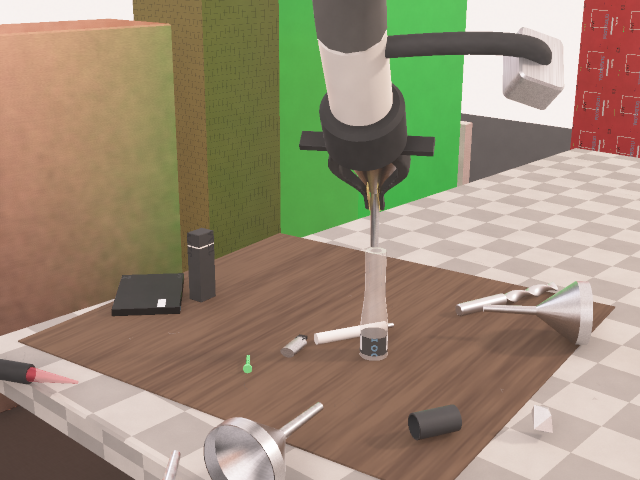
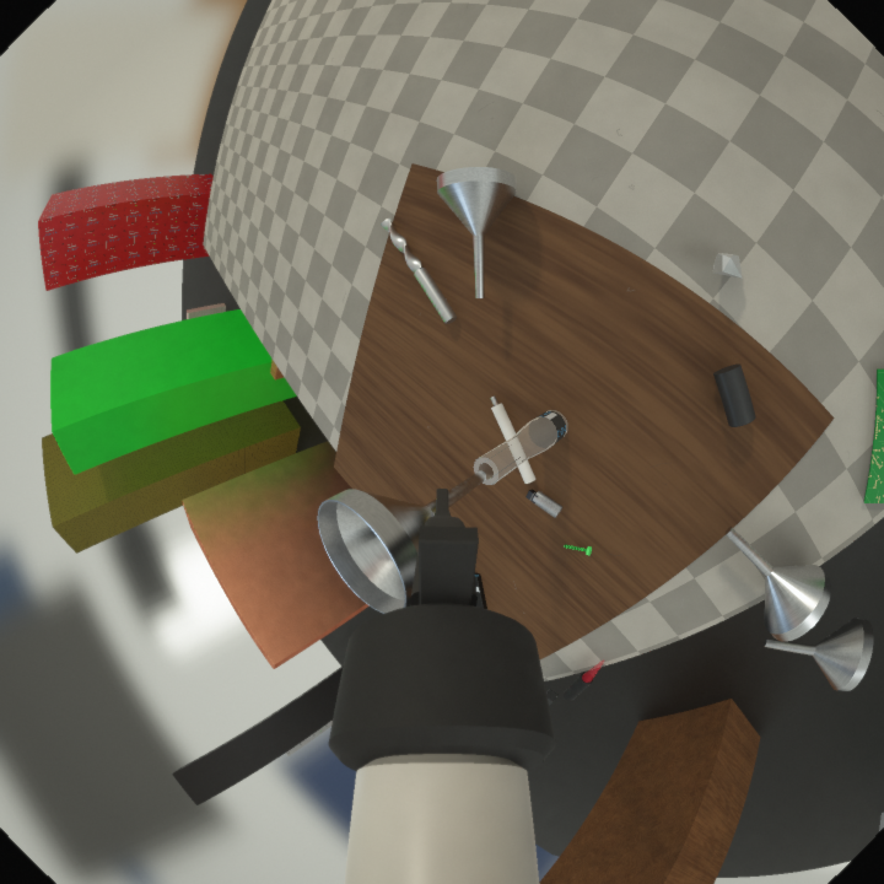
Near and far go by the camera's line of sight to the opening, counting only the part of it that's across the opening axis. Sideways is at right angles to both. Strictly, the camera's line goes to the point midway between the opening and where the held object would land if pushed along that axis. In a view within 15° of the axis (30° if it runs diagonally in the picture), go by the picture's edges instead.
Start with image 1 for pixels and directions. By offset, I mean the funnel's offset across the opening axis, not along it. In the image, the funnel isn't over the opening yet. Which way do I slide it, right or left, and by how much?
Right, 1 mm
